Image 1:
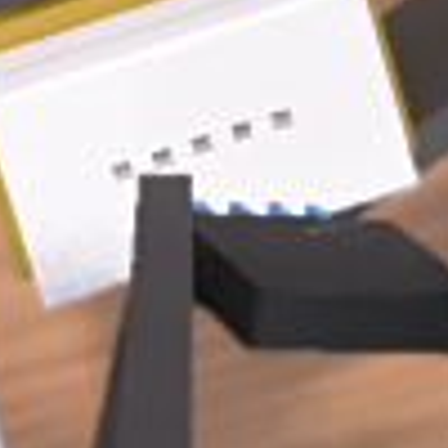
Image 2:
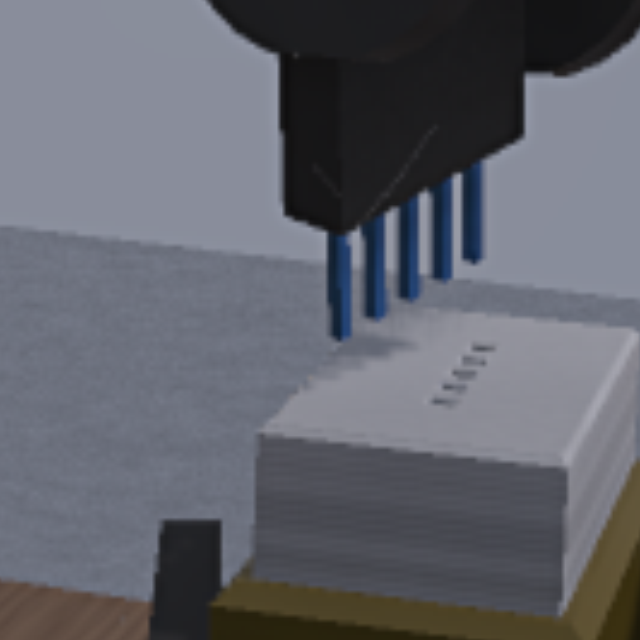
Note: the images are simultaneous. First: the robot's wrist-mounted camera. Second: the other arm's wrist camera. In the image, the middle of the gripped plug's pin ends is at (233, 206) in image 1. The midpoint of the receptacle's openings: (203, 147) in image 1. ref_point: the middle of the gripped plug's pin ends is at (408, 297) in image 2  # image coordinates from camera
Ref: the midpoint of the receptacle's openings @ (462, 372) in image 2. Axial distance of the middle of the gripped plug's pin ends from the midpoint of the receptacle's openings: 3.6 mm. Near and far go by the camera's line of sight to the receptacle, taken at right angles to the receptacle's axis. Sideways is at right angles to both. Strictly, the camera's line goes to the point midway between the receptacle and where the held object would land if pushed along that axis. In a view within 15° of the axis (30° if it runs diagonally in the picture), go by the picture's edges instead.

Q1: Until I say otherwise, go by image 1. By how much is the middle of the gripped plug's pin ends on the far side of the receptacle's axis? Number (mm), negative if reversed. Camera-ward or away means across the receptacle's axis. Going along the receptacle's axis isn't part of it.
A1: 2.7
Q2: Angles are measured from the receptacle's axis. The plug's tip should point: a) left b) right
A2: b
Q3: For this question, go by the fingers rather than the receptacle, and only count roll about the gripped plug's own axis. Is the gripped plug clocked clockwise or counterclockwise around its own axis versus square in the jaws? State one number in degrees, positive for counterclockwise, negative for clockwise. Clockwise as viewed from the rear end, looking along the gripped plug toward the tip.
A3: -8
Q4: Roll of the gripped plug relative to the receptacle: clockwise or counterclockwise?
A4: Clockwise
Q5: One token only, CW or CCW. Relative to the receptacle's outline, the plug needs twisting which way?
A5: CCW
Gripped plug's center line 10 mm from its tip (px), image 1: (304, 266)
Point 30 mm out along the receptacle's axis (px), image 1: (302, 381)
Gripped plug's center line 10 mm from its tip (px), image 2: (405, 104)
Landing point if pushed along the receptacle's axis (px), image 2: (405, 370)
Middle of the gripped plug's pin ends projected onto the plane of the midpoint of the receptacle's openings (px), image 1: (223, 182)
